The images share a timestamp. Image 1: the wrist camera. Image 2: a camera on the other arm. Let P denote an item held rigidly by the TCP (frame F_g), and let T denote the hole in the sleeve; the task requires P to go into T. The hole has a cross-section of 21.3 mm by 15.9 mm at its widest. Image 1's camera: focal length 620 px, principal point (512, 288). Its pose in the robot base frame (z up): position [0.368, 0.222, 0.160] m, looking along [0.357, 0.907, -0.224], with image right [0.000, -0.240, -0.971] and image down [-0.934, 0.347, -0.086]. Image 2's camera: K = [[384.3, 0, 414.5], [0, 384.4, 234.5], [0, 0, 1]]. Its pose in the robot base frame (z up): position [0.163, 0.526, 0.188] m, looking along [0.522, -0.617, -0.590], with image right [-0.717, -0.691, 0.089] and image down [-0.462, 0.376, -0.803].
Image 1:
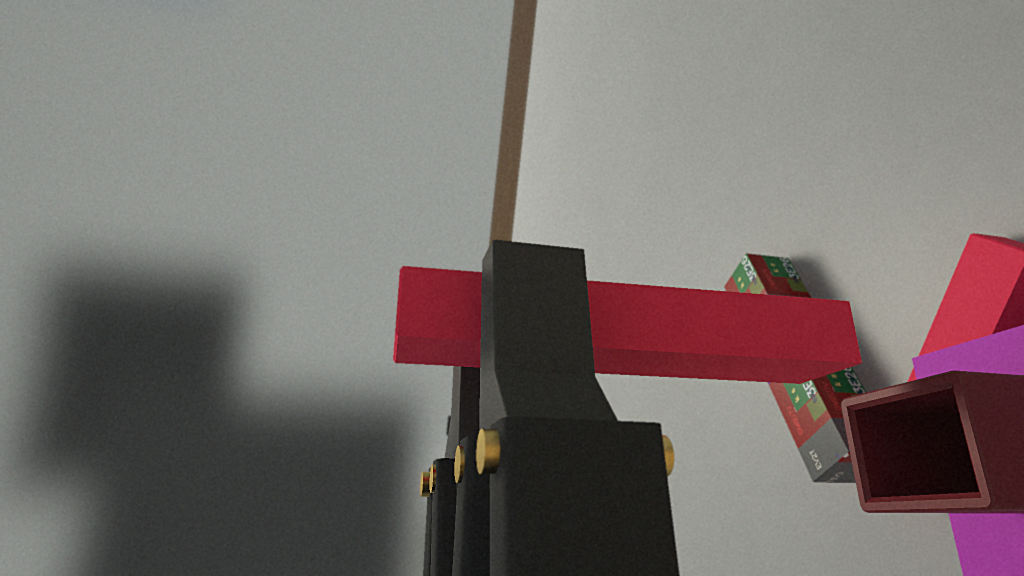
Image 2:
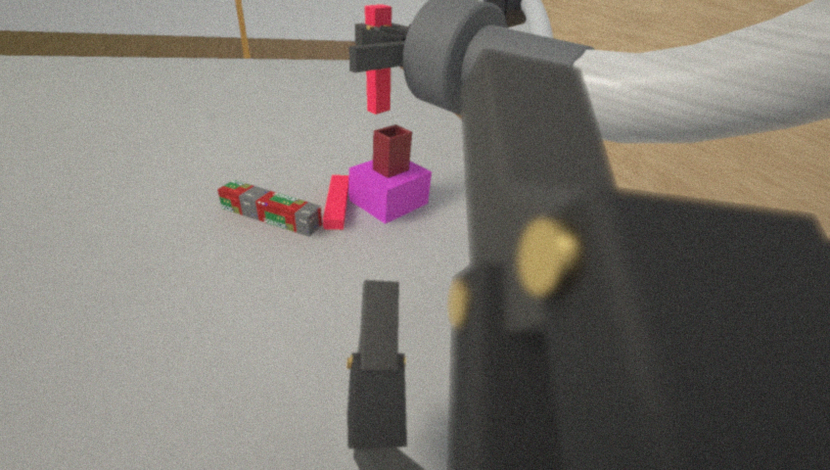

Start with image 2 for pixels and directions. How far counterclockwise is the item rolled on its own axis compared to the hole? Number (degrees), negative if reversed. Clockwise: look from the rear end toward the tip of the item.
0.0
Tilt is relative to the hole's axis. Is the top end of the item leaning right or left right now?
Left
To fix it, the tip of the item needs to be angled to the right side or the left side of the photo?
It needs to be angled to the left side.
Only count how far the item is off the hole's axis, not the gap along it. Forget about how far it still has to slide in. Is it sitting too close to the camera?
No
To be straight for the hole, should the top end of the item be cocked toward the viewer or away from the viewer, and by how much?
Away from the viewer, 1.7°
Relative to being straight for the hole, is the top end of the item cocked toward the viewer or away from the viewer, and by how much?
Toward the viewer, 1.7°
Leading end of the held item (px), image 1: (825, 344)
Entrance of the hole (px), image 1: (905, 446)
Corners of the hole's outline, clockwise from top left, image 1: (850, 410), (948, 387), (974, 492), (867, 497)
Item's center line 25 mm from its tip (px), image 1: (695, 336)
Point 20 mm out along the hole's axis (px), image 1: (804, 442)
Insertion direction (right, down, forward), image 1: [0.97, 0.09, 0.22]
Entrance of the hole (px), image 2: (393, 131)
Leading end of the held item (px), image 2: (378, 110)
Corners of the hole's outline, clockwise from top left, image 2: (376, 130), (395, 125), (409, 131), (390, 137)
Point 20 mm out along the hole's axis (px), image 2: (394, 106)
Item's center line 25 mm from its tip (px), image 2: (378, 79)
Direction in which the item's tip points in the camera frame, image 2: [-0.05, 0.79, 0.62]
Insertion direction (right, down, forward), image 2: [-0.09, 0.80, 0.59]
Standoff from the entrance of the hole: 12 mm
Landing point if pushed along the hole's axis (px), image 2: (378, 124)
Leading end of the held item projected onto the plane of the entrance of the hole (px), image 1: (880, 348)
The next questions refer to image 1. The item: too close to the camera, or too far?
Too far
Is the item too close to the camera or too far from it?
Too far
